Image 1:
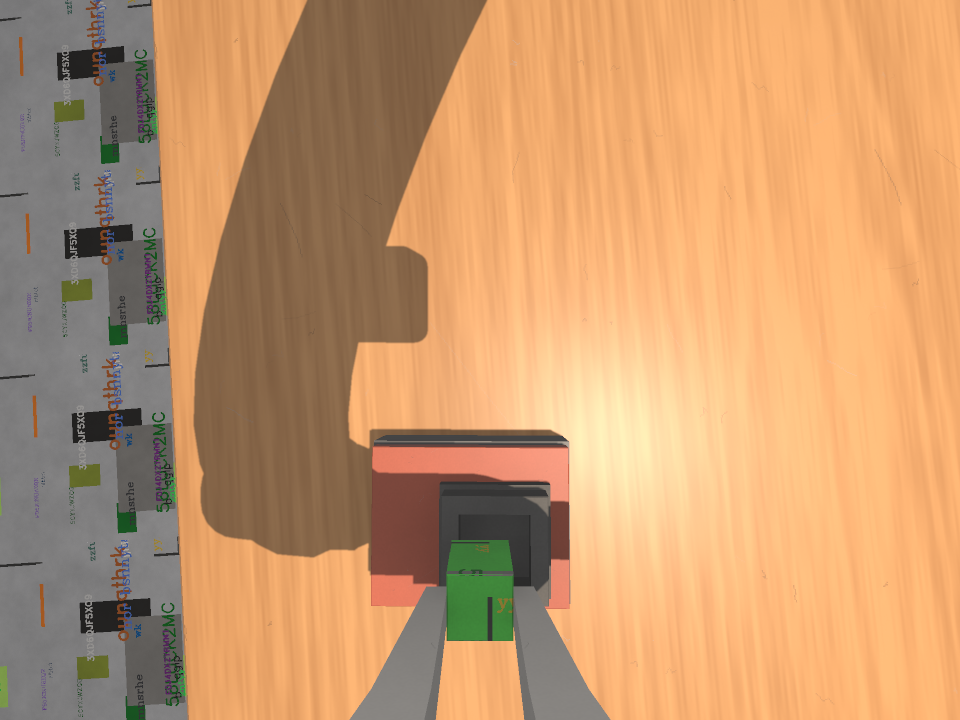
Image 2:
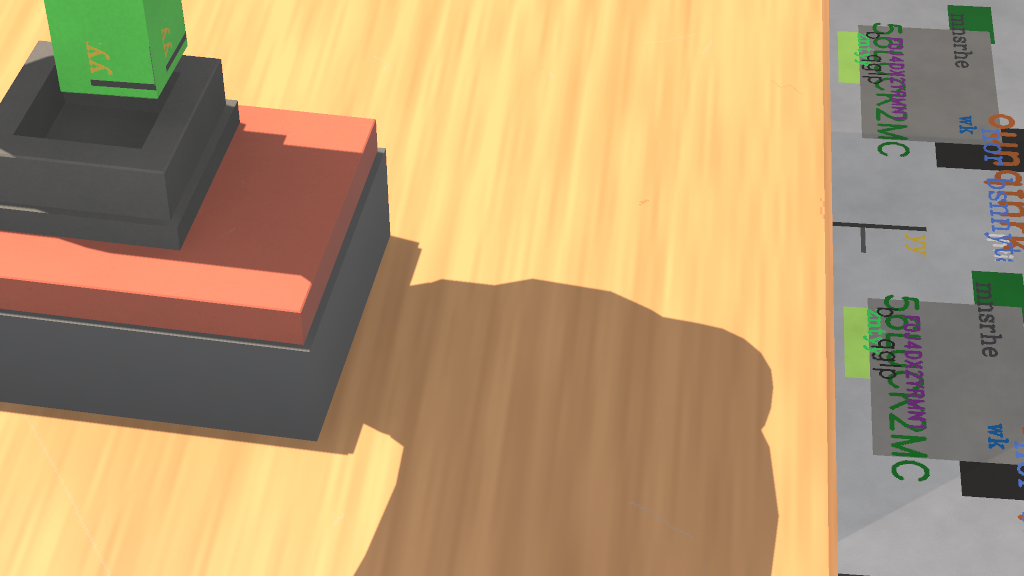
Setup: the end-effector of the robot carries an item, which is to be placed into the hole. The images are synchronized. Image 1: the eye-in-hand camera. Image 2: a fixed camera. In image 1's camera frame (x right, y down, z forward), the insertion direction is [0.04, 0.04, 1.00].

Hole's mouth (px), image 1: (494, 551)
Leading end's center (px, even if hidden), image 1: (479, 567)
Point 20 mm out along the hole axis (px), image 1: (494, 570)
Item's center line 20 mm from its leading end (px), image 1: (479, 592)
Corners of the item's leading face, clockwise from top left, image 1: (452, 540), (507, 540), (507, 594), (452, 594)
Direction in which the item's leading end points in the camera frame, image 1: [0.00, 0.00, 1.00]
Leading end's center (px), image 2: (125, 69)
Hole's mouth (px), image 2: (98, 103)
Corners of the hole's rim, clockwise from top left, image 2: (57, 59), (181, 72), (141, 148), (12, 134)
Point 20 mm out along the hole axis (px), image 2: (85, 21)
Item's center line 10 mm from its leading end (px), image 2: (118, 27)
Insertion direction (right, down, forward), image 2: [0.00, 0.76, 0.65]
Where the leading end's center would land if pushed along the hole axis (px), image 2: (129, 94)
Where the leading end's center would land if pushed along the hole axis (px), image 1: (480, 561)

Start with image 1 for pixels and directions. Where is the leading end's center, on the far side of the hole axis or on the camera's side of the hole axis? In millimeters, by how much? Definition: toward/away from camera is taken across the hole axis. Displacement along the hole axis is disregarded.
4.4 mm to the far side

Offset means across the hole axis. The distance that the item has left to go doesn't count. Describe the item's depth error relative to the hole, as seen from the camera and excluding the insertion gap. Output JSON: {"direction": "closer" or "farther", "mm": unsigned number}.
{"direction": "farther", "mm": 4.4}

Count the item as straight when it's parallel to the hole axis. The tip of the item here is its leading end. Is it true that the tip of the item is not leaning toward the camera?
No

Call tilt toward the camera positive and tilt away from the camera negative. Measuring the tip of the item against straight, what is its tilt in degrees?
+2°
